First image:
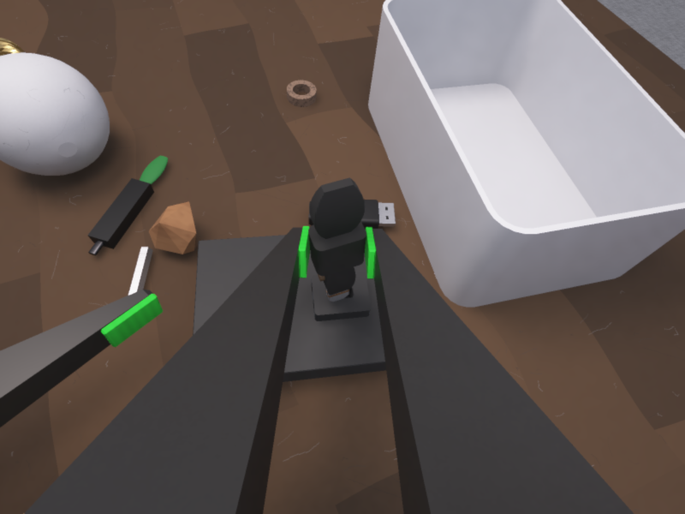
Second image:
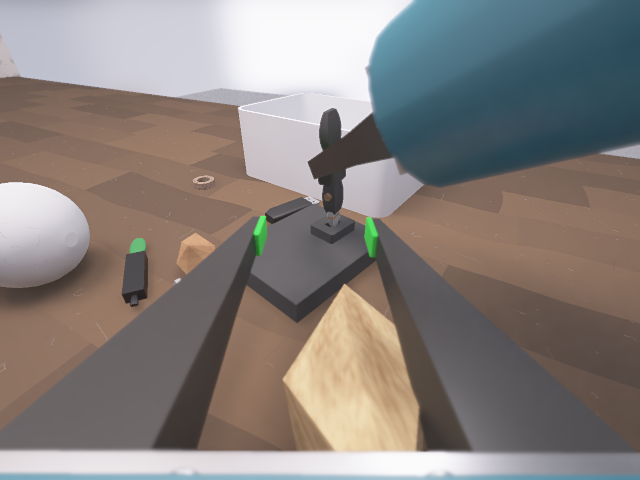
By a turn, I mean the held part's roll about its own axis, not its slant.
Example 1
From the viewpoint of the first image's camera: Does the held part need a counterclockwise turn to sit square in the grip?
no
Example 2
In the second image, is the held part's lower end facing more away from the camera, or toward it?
away
